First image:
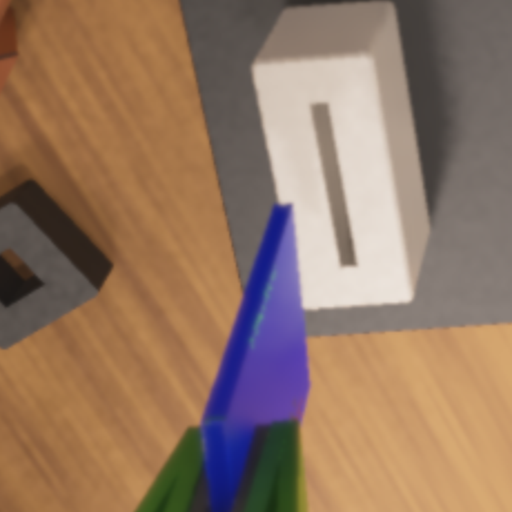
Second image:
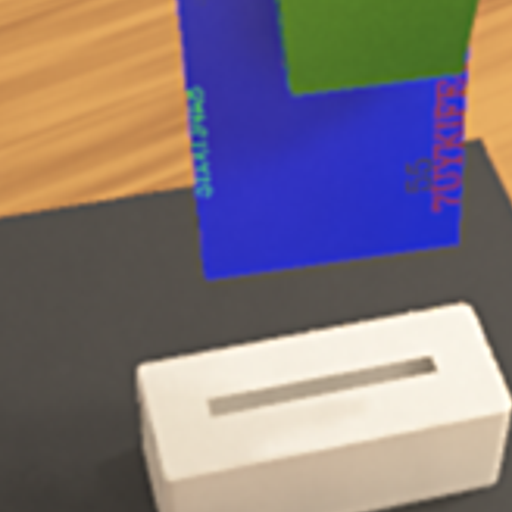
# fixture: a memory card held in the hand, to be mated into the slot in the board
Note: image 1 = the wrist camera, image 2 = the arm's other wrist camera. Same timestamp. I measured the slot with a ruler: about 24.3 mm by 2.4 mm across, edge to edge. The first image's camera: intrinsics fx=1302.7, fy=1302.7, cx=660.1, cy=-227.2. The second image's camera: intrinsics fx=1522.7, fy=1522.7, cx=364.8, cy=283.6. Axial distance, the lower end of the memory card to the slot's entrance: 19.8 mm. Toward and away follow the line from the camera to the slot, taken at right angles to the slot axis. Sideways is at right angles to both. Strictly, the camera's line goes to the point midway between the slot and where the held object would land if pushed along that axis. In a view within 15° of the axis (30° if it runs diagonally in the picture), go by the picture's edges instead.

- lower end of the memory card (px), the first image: [292, 295]
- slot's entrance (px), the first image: [334, 186]
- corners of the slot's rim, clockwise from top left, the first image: [309, 103], [328, 102], [358, 266], [340, 267]
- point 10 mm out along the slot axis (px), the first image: [314, 238]
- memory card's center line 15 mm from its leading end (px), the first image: [265, 394]
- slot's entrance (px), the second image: [323, 385]
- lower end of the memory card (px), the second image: [331, 256]
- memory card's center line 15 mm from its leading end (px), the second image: [328, 130]
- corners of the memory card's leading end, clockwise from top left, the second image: [202, 266], [452, 231], [458, 246], [205, 281]
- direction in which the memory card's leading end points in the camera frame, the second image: [0.00, 0.72, 0.70]
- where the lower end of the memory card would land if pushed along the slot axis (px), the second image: [325, 385]
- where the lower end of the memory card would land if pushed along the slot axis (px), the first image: [334, 187]
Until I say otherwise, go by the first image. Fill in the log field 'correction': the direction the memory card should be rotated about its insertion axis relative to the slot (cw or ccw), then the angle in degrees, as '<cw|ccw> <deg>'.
ccw 5
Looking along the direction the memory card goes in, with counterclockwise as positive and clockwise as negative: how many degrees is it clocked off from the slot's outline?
-5°
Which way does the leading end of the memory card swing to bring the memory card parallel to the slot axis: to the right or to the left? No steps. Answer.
right
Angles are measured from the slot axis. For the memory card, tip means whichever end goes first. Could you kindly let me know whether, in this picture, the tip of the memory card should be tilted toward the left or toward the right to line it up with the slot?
The tip should be tilted toward the right.
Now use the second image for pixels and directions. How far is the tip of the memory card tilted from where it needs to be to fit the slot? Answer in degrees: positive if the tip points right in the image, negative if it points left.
+3°
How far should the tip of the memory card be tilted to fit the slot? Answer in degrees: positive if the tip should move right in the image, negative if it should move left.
-3°
